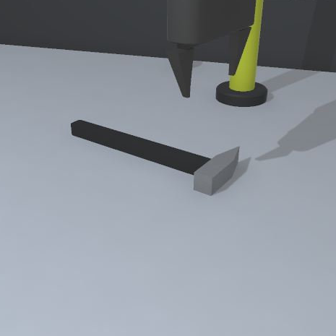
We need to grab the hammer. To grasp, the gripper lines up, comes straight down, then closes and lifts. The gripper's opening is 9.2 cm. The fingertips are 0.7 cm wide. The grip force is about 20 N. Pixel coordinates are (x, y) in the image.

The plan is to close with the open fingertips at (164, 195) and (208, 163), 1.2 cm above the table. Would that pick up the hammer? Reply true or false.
false
